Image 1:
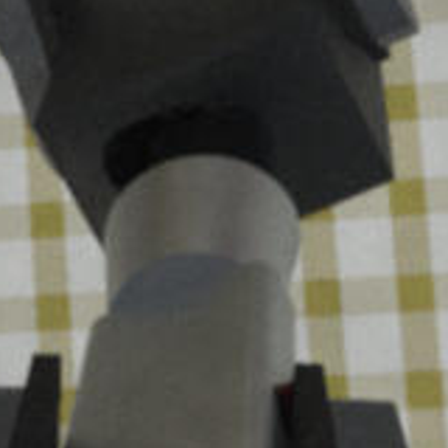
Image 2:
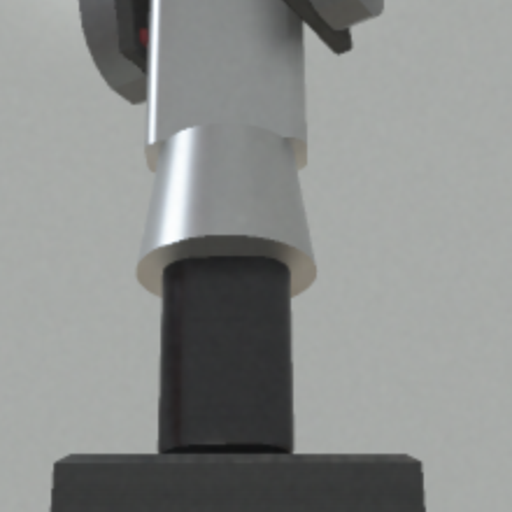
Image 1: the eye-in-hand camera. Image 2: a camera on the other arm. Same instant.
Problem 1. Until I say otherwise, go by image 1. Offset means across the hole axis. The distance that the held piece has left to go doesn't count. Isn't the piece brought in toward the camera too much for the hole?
Yes
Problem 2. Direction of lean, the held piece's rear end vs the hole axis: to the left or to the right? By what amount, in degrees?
0.0°
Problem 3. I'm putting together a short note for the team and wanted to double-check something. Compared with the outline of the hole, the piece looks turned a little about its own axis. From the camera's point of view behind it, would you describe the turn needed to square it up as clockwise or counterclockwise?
Counterclockwise
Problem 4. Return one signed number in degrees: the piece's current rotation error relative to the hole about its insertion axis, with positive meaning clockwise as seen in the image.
3.0
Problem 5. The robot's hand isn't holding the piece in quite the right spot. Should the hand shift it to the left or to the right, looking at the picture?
It should shift it to the left.
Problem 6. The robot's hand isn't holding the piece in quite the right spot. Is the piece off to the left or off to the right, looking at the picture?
It's off to the right.
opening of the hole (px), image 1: (164, 151)
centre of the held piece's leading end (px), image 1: (213, 147)
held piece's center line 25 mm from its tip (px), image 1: (198, 267)
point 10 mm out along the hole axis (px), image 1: (156, 194)
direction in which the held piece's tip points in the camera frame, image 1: [0.04, -0.28, 0.96]
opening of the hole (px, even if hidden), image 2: (284, 478)
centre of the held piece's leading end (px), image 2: (225, 457)
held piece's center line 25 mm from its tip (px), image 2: (226, 233)
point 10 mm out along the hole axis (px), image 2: (282, 382)
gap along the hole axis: 2.4 mm
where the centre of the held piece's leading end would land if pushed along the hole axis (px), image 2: (225, 481)
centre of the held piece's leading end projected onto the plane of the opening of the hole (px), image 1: (214, 137)
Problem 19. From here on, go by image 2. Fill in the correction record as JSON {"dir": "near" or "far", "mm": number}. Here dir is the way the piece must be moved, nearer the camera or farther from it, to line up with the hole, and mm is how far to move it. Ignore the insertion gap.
{"dir": "near", "mm": 0.7}
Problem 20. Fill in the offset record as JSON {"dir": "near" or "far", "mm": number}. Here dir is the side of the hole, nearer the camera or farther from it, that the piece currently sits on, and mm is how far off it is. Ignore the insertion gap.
{"dir": "far", "mm": 0.7}
